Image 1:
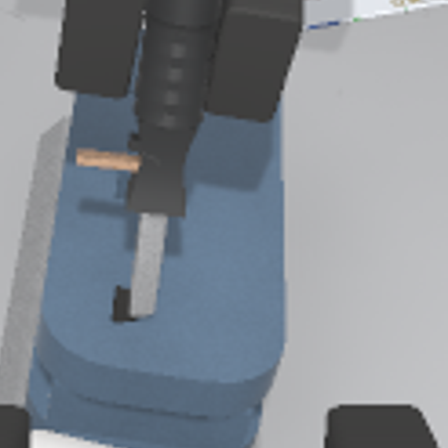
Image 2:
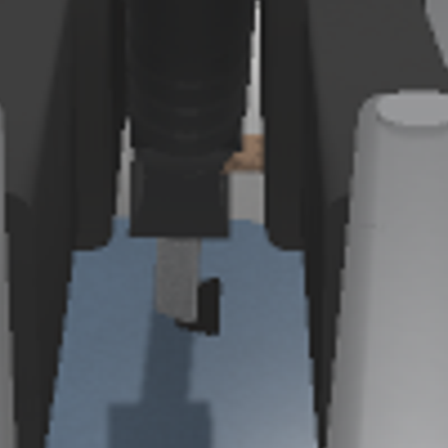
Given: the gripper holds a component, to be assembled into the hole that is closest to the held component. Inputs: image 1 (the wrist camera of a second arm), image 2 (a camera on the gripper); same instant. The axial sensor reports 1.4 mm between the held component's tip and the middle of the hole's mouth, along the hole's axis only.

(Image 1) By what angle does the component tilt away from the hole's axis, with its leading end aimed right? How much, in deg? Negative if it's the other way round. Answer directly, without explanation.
4
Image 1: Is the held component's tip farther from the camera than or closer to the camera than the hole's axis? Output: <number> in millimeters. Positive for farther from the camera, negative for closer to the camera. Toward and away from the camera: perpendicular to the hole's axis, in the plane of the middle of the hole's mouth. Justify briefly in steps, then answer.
Image 1: leading end at (141, 305), hole at (127, 305)
Image 2: leading end at (175, 288), hole at (197, 306)
Let g be the gap along the axis, d the offset away from image 1's camera, and s the offset to the right in image 1
s ≈ 2.1 mm
In image 1 it looks 0.4 mm out along the axis: 0.73 g + 0.69 d = 0.4
In image 2 it looks 1.7 mm out along the axis: 0.74 g - 0.67 d + 0.07 s = 1.7
Solving: g = 1.3 mm, d = -0.8 mm
Answer: -0.8
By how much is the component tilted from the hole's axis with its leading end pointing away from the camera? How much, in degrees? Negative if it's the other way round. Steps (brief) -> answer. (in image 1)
Leading end at (141, 305)
30 mm back along its center line: (167, 116)
If it were straight, that would be at (177, 149)
The difference has a component of 37.5 px farther from the camera
At about 4.32 px/mm, that's 37.5 / 4.32 = 8.7 mm
Its tail end leans asin(8.7 / 30) = 17° that way, so its leading end points closer to the camera
Answer: -17
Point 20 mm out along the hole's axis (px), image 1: (149, 205)
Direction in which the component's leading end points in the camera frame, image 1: [-0.14, 0.92, 0.37]
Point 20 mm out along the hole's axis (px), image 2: (194, 136)
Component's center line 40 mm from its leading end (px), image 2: (189, 24)
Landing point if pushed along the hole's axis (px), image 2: (175, 299)
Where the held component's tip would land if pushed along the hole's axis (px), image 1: (140, 312)
